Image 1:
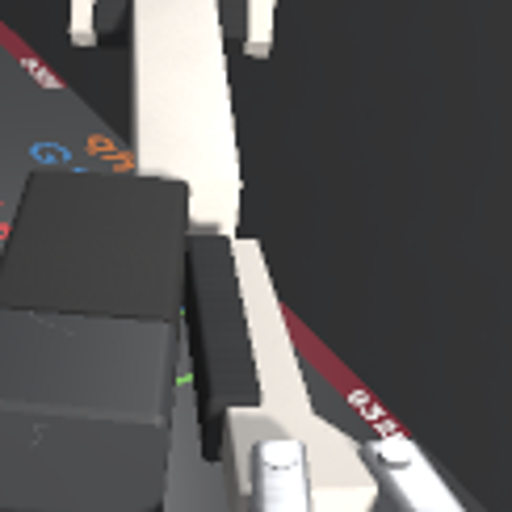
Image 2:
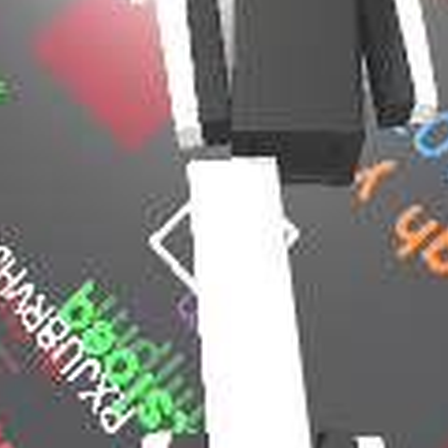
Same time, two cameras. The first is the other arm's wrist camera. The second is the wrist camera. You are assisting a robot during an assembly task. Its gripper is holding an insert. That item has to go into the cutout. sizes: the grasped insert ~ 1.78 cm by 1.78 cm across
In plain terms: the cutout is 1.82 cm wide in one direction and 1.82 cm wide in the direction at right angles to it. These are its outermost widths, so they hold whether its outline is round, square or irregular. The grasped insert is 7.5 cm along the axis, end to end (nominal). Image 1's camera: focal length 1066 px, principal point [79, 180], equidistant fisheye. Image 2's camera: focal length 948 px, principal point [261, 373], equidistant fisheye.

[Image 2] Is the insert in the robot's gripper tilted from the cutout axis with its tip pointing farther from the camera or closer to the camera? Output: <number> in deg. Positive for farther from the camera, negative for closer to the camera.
10
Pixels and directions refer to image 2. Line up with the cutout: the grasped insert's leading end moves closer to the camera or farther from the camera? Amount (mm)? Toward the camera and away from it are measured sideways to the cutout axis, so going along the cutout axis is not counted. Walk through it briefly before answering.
Image 2: tip at [233, 184], cutout at [295, 159]
Image 1: tip at [186, 217], cutout at [107, 242]
Let g be the gap along the axis, d the offset away from image 2's camera, and s the offset to the right in image 2
s ≈ -13.1 mm
In image 2 it looks 5.0 mm out along the axis: 0.9 g + 0.43 d + 0.02 s = 5.0
In image 1 it looks 6.8 mm out along the axis: 0.57 g - 0.82 d - 0.12 s = 6.8
Solving: g = 6.7 mm, d = -1.7 mm
Answer: farther, 1.7 mm
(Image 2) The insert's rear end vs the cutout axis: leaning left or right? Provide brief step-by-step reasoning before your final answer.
Tip at [233, 184]
50 mm back along its center line: [255, 408]
If it were straight, that would be at [229, 421]
The difference has a component of 26.8 px right
At about 5.25 px/mm, that's 26.8 / 5.25 = 5.1 mm
Its rear end leans asin(5.1 / 50) = 6° that way, so its tip points left
Answer: right
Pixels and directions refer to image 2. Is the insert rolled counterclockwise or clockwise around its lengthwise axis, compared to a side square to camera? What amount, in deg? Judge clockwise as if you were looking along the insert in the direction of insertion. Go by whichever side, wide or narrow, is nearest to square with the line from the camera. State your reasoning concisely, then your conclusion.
Across its tip, its midline runs from [191, 187] to [276, 180]
Square to the camera, that would run from [191, 188] to [276, 180]
So it's rolled about 1° clockwise
Answer: clockwise, 1°
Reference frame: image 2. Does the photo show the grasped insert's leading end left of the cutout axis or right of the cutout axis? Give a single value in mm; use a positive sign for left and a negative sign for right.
13.1
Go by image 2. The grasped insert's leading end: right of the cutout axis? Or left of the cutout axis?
left
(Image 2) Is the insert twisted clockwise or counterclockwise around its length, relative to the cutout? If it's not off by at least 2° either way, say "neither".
neither
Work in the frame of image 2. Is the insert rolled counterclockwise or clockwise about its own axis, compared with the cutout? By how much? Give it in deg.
0°
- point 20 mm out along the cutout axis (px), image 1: [119, 182]
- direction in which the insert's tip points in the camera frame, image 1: [-0.03, 0.65, -0.76]
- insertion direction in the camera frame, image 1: [-0.13, 0.51, -0.85]
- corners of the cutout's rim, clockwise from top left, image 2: [253, 140], [342, 141], [335, 177], [253, 176]
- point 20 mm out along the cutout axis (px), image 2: [296, 247]
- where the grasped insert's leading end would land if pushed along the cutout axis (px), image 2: [234, 155]
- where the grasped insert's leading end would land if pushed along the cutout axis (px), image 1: [184, 238]
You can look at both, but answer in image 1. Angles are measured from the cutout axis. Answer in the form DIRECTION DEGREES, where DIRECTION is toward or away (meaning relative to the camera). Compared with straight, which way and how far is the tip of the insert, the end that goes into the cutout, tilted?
away 10
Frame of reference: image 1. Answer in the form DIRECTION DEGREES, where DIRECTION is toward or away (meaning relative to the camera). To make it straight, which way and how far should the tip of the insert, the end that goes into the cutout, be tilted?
toward 10
